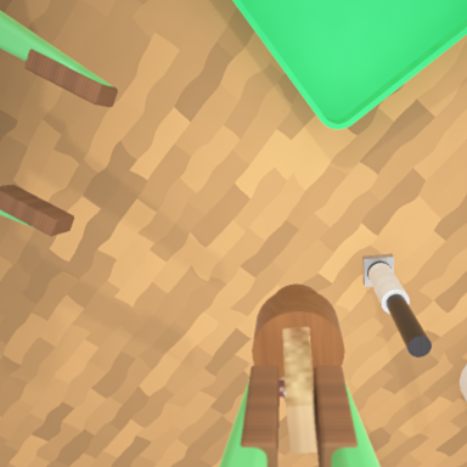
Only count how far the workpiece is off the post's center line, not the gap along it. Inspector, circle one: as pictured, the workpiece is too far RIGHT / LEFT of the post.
Left

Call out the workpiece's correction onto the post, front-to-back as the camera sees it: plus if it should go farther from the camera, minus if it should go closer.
+42 mm

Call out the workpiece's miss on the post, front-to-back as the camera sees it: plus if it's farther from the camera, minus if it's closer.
-42 mm
